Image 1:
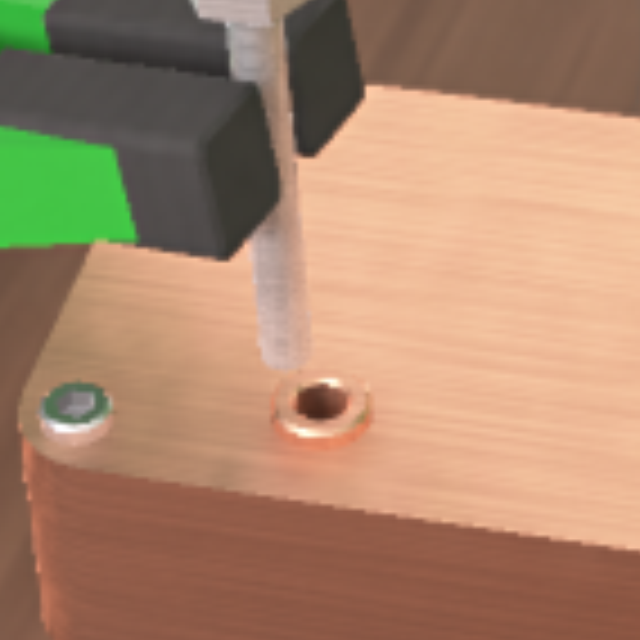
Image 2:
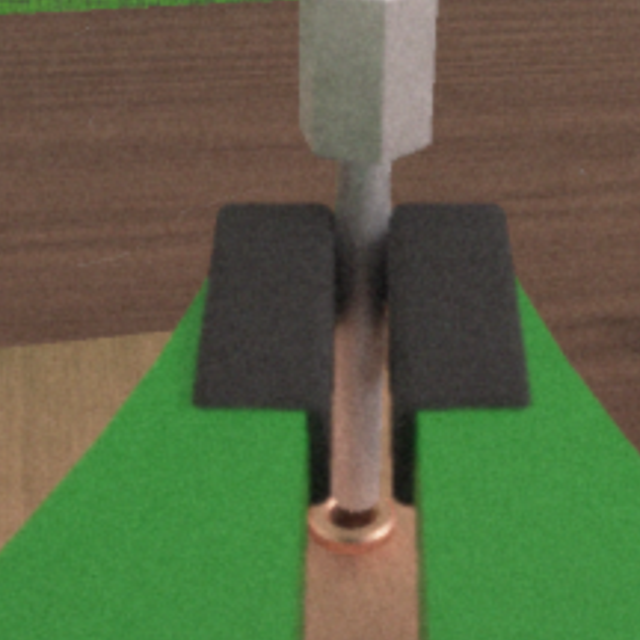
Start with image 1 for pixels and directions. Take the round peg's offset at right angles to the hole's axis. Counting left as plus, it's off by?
2.6 mm

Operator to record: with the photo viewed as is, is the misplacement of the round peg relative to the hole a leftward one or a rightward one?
Leftward

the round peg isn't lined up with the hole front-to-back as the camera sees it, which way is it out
back, away from the camera

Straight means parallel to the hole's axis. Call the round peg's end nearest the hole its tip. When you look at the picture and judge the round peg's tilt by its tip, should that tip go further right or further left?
The tip should go further left.

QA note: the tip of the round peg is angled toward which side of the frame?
Right

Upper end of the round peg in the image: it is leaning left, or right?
left
